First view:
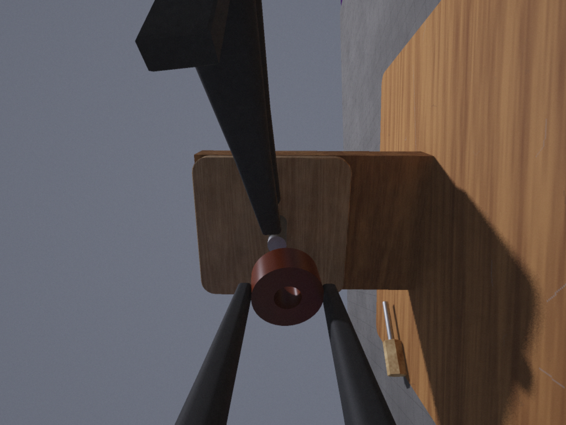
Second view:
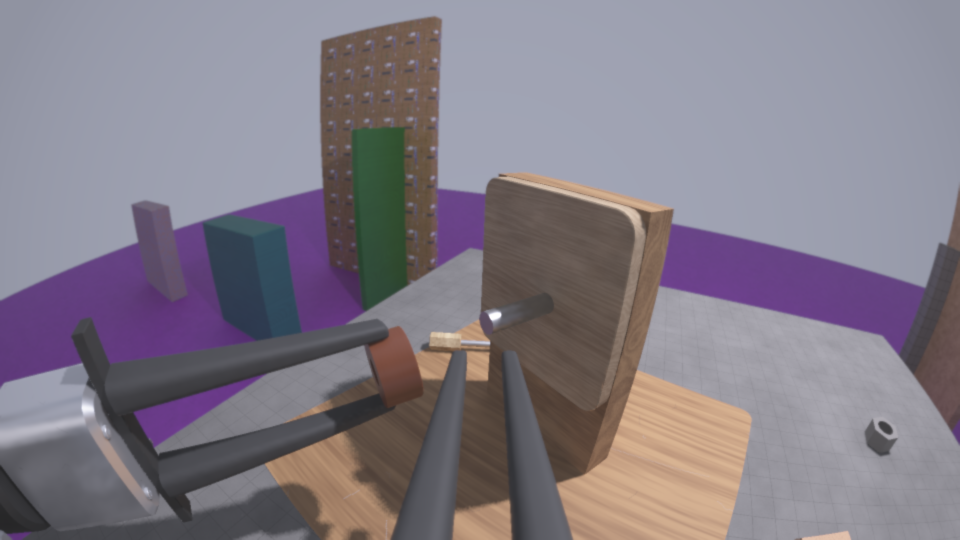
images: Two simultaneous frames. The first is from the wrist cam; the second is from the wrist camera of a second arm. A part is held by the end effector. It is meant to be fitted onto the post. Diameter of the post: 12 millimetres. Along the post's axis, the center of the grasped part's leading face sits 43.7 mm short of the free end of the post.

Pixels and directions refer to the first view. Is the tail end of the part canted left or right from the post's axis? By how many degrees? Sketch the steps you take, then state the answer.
Leading end at [284, 276]
10 mm back along its center line: [286, 288]
If it were straight, that would be at [284, 286]
The difference has a component of 2.1 px right
At about 2.12 px/mm, that's 2.1 / 2.12 = 1.0 mm
Its tail end leans asin(1.0 / 10) = 6° that way, so its leading end points left
Final answer: Right, 6°

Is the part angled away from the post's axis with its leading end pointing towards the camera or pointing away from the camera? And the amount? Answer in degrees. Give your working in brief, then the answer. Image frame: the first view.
If it were straight, the part would be seen about 29° from end-on
It's seen about 36° from end-on
Its tail end leans 36 - 29 = 7° away from the camera, so its leading end points towards the camera
Final answer: Towards, 7°

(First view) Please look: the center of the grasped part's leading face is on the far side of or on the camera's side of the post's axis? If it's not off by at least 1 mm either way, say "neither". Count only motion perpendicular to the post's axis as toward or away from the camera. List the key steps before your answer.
The first view: leading end at [284, 276], post at [276, 245]
The second view: leading end at [409, 361], post at [486, 323]
Let g be the gap along the axis, d the offset away from the first view's camera, and s the offset to the right in the first view
s ≈ 5.2 mm
In the first view it looks 14.9 mm out along the axis: 0.41 g + 0.91 d - 0.03 s = 14.9
In the second view it looks 37.7 mm out along the axis: 0.85 g + 0.41 d + 0.33 s = 37.7
Solving: g = 43.9 mm, d = -3.2 mm
Final answer: Camera's side

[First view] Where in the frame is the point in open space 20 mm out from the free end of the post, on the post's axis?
[275, 259]

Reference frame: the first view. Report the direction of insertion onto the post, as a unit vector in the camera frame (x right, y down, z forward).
[0.02, -0.31, 0.95]

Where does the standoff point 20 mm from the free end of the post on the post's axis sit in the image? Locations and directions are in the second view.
[451, 334]

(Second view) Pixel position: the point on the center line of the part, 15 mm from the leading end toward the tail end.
[377, 371]

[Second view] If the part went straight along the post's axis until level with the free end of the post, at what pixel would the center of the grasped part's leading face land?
[488, 334]

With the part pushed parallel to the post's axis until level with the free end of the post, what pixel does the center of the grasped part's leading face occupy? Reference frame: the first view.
[285, 241]

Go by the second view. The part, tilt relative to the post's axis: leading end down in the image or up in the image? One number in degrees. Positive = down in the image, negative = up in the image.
0
